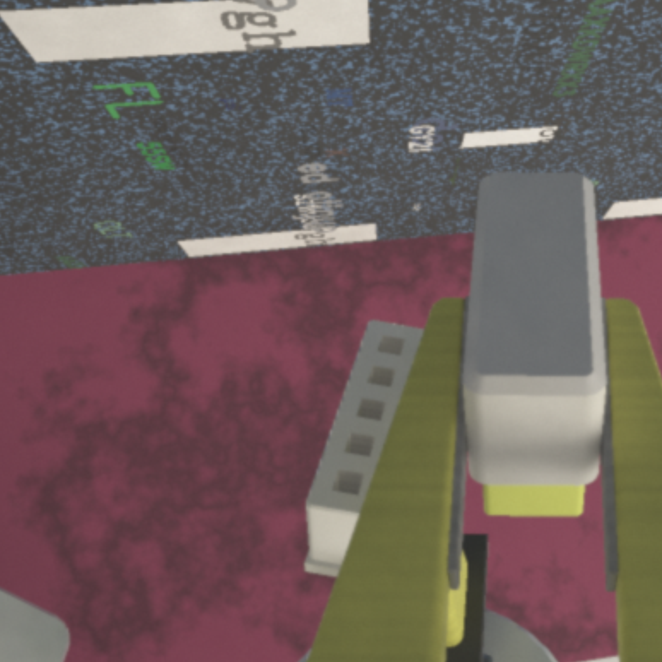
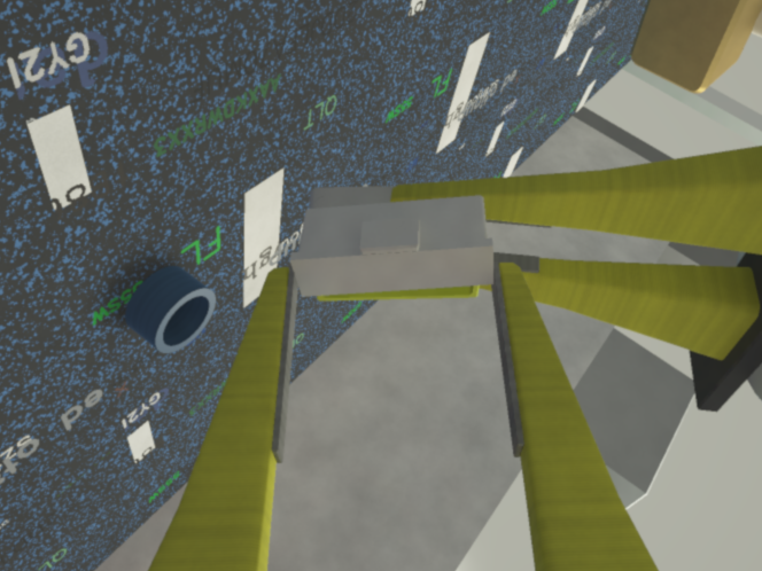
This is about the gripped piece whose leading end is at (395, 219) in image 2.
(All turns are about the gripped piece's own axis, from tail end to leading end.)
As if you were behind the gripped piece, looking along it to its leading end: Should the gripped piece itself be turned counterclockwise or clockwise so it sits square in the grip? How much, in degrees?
clockwise, 6°
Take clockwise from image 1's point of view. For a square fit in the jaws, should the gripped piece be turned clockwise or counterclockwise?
counterclockwise
